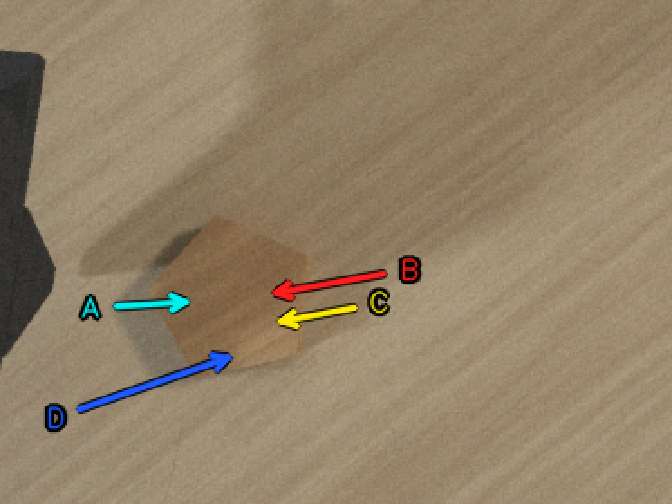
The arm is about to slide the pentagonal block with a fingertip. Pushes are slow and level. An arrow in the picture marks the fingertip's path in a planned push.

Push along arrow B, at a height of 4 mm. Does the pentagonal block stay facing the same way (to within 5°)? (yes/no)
yes
